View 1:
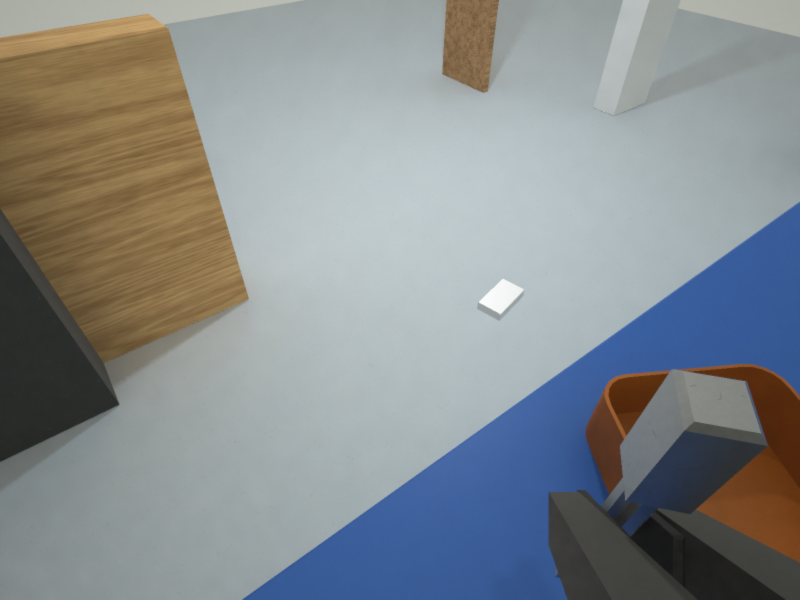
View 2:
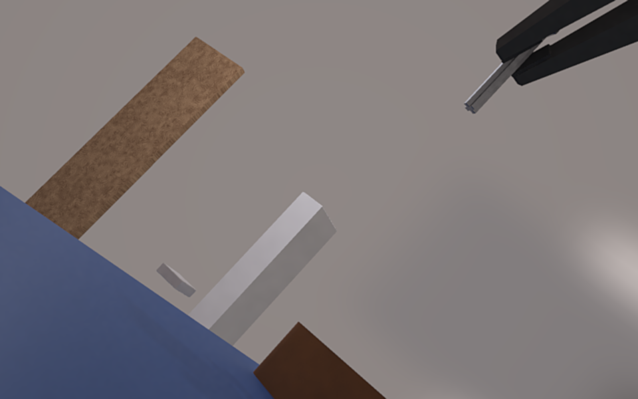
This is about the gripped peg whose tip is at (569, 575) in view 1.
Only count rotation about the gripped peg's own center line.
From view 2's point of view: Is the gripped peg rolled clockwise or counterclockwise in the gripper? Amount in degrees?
counterclockwise, 12 deg

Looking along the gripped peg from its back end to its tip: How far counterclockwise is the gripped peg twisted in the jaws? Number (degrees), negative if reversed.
-12

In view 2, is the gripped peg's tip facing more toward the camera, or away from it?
toward

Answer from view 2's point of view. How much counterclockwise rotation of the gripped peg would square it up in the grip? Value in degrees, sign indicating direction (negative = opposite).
-12

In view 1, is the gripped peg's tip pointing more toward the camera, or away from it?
away
